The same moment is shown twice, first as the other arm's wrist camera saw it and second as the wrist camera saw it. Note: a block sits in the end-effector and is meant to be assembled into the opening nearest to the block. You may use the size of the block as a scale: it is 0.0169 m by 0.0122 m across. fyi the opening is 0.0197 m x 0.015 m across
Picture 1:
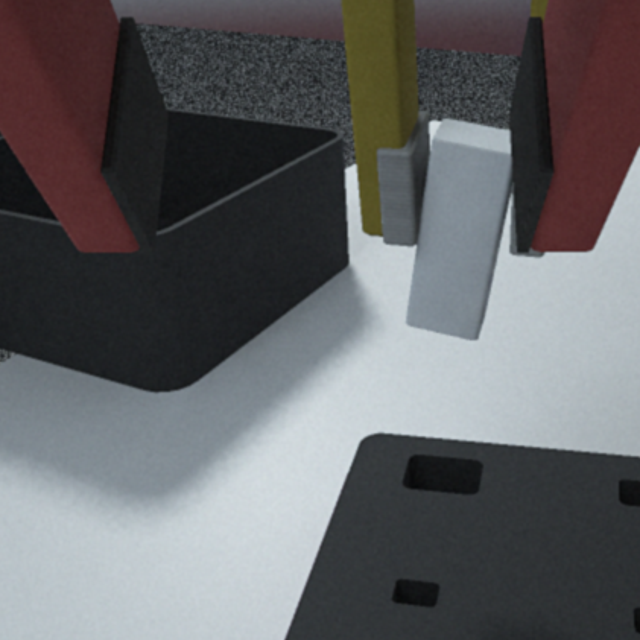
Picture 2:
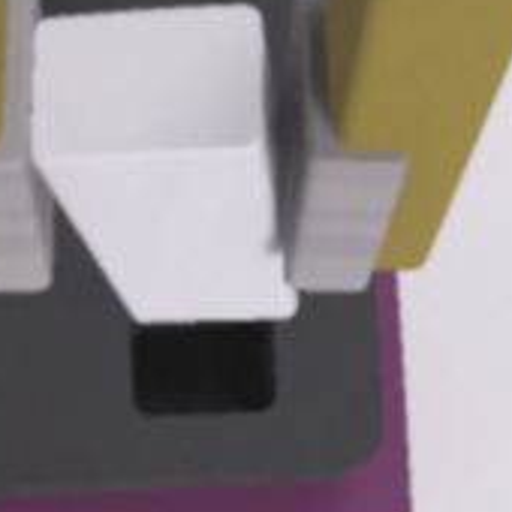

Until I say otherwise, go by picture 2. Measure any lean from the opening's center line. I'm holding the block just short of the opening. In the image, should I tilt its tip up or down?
Up
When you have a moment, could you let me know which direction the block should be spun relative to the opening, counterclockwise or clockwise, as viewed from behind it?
Counterclockwise
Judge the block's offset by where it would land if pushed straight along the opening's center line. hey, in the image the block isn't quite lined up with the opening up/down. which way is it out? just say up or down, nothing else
up
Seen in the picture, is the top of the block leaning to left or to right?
left
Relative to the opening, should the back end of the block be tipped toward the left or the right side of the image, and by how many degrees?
Toward the right side, 8.8 degrees
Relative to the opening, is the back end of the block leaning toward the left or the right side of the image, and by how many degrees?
Toward the left side, 8.8 degrees
